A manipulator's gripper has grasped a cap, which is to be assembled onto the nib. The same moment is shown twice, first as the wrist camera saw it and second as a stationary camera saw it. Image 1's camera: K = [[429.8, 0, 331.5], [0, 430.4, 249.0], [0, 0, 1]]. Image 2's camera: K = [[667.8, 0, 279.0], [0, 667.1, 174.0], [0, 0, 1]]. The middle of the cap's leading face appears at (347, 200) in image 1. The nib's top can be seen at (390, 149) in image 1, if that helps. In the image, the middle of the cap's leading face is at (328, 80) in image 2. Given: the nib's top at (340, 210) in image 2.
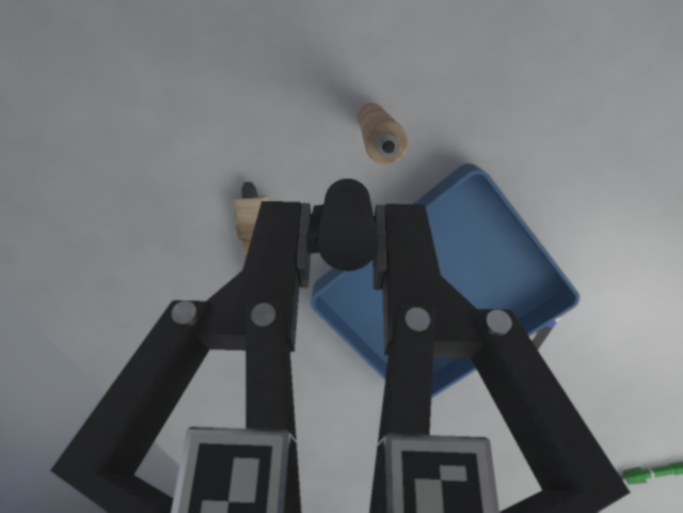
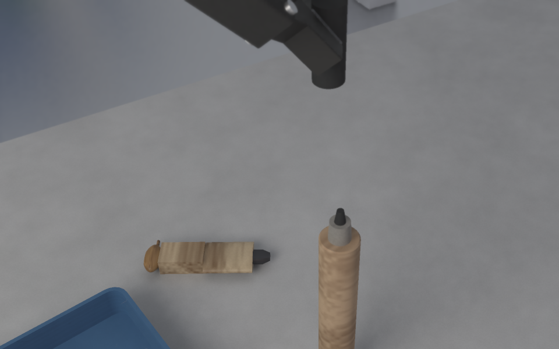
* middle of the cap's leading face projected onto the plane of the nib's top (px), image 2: (327, 183)
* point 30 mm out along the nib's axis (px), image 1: (399, 165)
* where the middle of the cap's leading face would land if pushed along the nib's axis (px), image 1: (347, 164)
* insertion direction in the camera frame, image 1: [0.03, -0.38, 0.93]
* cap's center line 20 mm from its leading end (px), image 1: (347, 224)

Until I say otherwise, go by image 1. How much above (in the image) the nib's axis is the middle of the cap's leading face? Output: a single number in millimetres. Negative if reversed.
-5.6

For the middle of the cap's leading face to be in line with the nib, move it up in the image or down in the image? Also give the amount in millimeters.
5.6 mm up
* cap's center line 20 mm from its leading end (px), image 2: (329, 31)

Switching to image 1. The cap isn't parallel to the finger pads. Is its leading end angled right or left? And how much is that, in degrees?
0 deg
